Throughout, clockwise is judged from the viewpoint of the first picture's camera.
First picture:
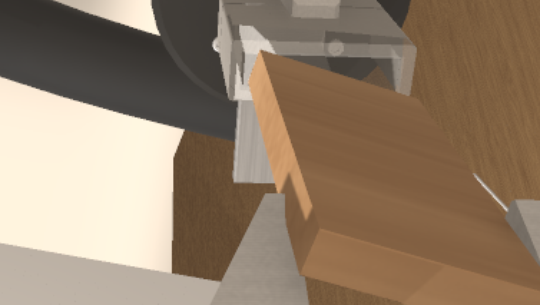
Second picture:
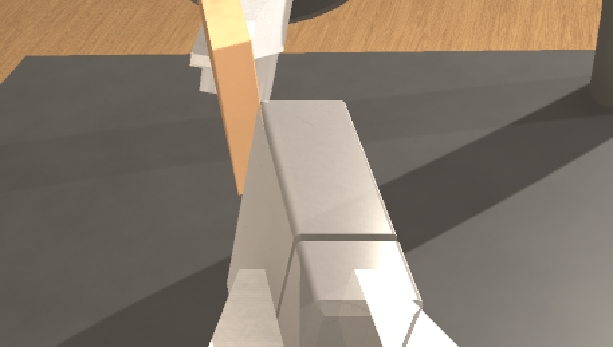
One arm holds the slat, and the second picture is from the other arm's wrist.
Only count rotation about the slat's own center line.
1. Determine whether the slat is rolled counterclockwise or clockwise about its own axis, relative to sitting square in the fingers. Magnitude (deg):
15.7 degrees clockwise

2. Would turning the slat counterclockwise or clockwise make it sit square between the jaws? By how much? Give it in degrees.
15.7 degrees counterclockwise
